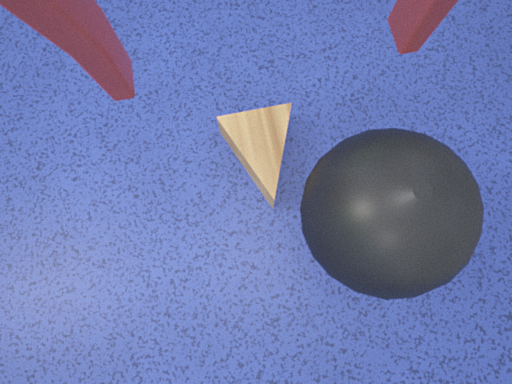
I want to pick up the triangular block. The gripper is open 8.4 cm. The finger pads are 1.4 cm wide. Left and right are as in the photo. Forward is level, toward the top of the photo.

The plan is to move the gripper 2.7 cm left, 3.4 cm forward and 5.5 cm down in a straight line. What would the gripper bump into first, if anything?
Nothing
